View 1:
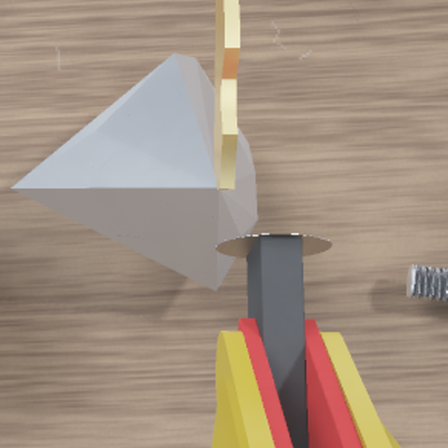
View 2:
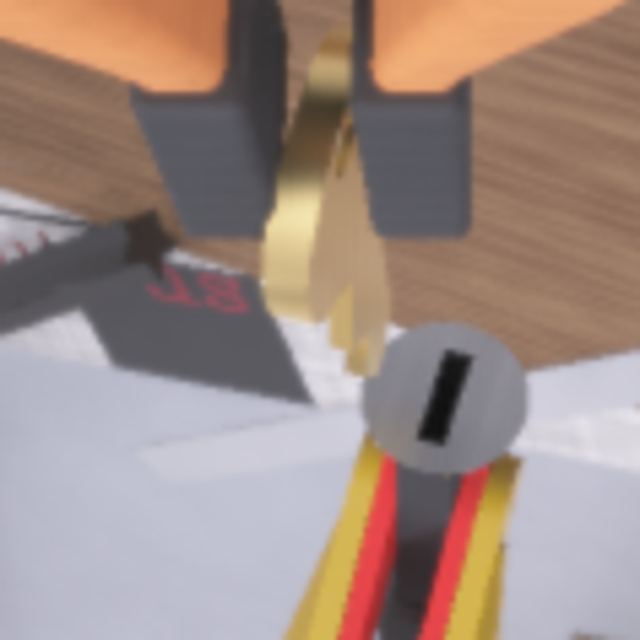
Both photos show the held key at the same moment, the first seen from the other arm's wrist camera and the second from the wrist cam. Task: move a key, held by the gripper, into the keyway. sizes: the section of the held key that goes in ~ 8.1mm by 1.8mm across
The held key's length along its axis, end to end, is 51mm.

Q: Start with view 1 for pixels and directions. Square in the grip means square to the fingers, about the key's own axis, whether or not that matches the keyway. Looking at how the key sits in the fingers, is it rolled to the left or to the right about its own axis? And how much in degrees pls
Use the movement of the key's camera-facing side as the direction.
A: Left, 14°
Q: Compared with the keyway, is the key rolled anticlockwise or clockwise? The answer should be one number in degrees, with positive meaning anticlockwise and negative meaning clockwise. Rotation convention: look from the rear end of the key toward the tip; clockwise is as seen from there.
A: 1
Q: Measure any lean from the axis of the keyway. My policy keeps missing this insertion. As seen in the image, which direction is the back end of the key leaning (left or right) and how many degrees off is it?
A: Right, 2 degrees
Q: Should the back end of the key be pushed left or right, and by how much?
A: Left, 2°
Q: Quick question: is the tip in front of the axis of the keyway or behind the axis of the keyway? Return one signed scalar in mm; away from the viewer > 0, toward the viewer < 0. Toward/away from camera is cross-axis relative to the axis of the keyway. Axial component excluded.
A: -3
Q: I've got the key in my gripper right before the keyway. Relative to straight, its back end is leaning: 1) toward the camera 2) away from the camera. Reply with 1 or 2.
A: 1
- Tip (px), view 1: (225, 189)
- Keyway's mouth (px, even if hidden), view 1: (273, 247)
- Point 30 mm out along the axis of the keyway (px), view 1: (267, 15)
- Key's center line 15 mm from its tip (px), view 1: (227, 65)
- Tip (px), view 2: (369, 361)
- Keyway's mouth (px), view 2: (444, 397)
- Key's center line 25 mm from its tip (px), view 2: (348, 262)
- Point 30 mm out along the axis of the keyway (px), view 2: (456, 212)
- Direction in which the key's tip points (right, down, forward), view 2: [0.00, 0.33, 0.94]
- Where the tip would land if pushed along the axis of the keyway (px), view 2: (369, 397)
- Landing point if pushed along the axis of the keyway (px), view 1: (226, 243)
